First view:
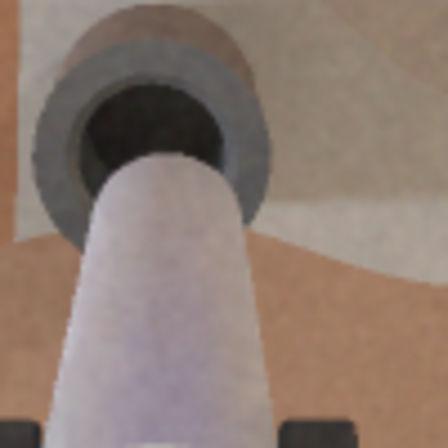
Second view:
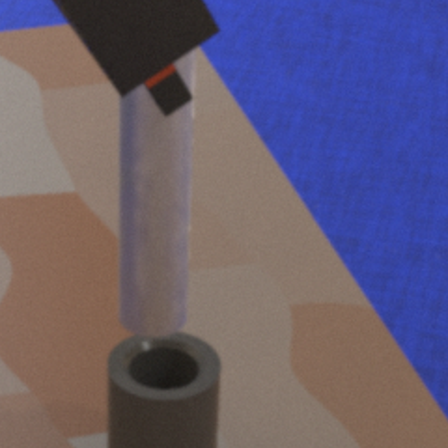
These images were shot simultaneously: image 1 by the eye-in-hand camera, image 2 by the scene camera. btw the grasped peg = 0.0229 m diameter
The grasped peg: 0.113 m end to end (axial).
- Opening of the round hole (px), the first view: x=151, y=160
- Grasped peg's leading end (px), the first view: x=167, y=228
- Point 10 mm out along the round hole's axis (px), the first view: x=150, y=173
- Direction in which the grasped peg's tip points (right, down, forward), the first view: [0.00, -0.33, 0.94]
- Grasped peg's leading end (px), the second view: x=152, y=316
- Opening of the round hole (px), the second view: x=164, y=364
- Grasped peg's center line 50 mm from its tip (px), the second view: x=155, y=188
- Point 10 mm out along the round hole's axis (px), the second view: x=164, y=340
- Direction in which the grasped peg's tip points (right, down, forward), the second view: [-0.01, 0.80, 0.60]
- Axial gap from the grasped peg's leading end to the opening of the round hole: 23.3 mm
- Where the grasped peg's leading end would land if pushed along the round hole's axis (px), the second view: x=151, y=371
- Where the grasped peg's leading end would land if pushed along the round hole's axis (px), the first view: x=168, y=192
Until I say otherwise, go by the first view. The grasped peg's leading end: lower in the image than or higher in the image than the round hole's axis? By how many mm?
Lower, 5.4 mm
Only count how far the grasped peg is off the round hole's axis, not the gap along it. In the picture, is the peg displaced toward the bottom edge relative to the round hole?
Yes
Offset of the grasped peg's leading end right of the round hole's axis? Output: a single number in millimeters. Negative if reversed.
2.7
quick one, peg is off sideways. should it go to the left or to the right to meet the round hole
to the left
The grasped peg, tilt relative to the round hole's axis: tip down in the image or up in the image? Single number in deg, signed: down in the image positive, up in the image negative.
0
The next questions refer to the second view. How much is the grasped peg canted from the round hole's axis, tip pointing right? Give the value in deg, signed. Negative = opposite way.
0
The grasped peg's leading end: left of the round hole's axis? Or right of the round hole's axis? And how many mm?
Left, 4.1 mm
